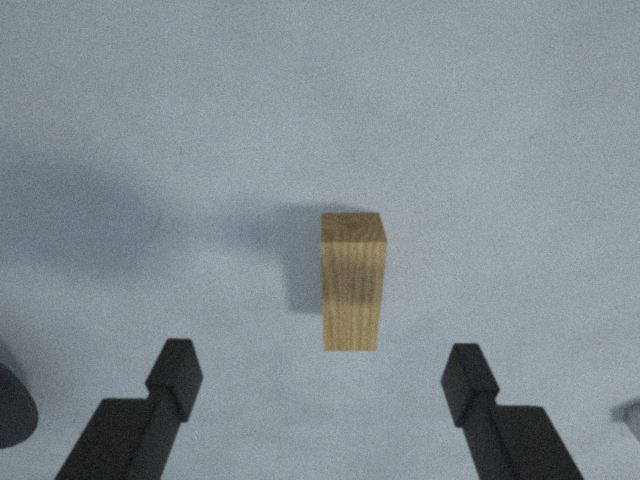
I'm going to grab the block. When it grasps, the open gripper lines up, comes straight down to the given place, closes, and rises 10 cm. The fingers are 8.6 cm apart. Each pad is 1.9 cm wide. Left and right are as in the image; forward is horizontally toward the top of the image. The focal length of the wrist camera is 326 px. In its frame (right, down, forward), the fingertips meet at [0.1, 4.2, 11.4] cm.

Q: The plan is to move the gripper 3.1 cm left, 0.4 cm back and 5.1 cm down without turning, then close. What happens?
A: A finger hits the block on the way in.

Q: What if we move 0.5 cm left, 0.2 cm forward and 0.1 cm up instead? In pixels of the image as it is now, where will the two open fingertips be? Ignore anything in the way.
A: [181, 357] and [431, 362]
